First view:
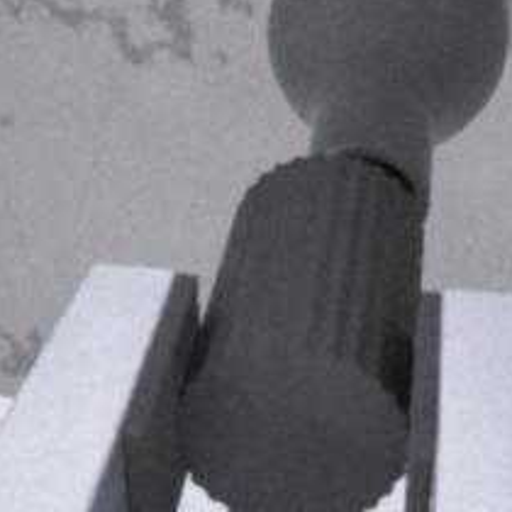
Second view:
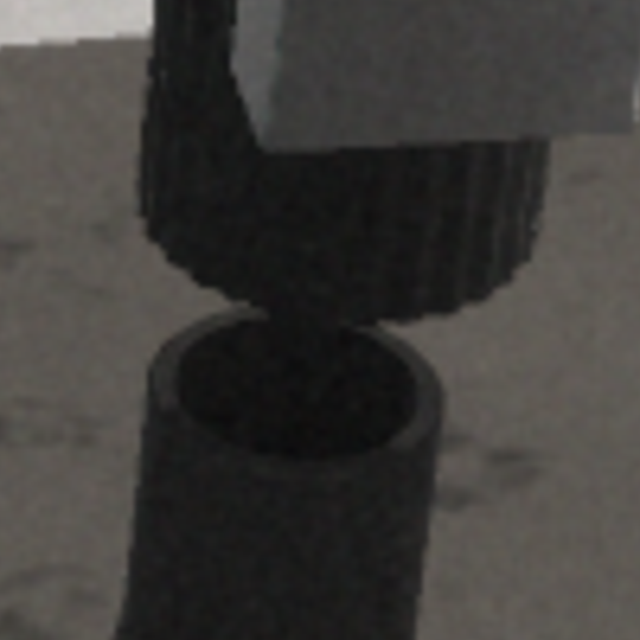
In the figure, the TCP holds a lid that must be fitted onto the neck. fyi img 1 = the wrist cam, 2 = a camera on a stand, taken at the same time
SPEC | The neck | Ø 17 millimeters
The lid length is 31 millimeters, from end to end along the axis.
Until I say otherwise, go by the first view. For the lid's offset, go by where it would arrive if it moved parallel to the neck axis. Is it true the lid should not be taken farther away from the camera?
No

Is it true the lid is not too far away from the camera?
Yes

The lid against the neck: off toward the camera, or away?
toward the camera

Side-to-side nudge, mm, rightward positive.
3.6 mm
